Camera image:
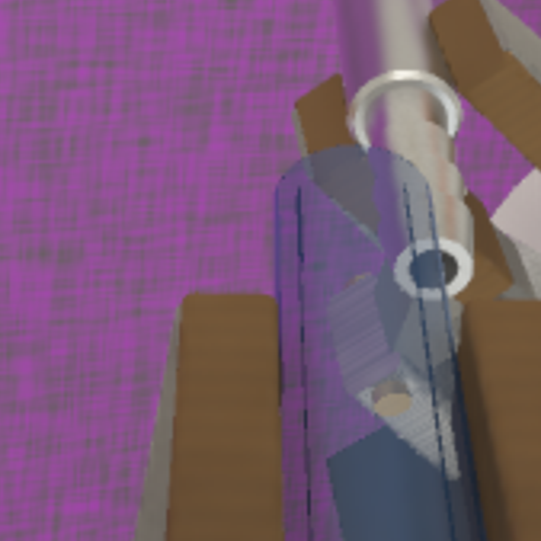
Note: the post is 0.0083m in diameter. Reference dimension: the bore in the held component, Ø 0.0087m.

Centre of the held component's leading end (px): (351, 200)
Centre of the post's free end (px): (433, 269)
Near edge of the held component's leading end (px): (341, 142)
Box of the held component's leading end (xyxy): [273, 142, 431, 255]
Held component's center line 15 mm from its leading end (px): (366, 371)
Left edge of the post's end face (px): (394, 274)
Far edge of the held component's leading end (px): (361, 254)
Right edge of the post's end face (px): (472, 264)
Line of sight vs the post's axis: 43°
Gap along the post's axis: 3 mm
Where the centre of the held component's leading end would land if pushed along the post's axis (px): (349, 179)
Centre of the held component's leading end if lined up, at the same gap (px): (437, 291)
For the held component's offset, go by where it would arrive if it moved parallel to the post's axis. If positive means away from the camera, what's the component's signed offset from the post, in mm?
-10 mm
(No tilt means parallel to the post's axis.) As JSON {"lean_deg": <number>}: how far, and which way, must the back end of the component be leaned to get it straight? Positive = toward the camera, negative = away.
{"lean_deg": 8}
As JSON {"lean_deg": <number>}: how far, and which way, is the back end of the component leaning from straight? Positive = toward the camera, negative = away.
{"lean_deg": -8}
